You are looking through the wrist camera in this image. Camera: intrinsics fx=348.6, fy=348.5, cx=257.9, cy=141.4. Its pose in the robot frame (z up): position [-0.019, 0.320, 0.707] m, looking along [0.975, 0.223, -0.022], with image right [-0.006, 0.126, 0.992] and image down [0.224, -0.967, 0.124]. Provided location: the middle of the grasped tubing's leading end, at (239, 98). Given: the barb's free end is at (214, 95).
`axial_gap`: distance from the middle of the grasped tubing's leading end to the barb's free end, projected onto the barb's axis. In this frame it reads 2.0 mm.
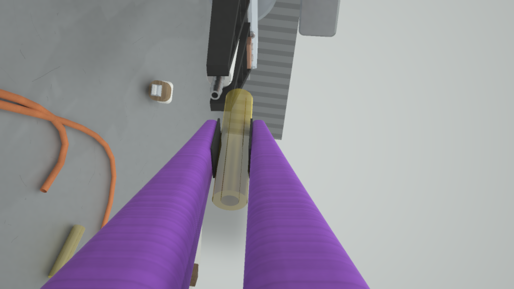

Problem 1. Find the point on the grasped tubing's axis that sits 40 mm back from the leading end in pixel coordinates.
(231, 179)
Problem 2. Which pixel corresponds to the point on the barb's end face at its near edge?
(215, 90)
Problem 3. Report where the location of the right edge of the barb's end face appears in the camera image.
(219, 96)
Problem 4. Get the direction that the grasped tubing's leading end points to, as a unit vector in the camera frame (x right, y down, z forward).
[0.02, -0.72, 0.69]
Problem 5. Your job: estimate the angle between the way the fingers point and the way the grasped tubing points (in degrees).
16°
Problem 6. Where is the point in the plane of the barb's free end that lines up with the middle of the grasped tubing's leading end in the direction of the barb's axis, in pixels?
(239, 96)
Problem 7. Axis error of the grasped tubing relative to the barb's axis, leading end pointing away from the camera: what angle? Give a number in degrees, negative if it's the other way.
-10
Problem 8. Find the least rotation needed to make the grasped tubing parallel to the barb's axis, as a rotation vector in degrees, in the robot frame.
[0, -1, -10]
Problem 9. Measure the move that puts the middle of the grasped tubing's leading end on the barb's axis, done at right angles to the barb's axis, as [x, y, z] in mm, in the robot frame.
[-0.2, -0.8, -9.9]
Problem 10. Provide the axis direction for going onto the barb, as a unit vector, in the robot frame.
[0.65, 0.76, -0.08]
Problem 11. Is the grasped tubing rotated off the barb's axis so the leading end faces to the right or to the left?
left
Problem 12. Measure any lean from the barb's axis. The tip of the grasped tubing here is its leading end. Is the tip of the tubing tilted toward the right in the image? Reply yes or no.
no
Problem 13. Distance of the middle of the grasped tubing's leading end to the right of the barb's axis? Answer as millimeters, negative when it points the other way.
9.8
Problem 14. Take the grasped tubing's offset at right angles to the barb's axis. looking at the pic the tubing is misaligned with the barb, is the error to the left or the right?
to the right
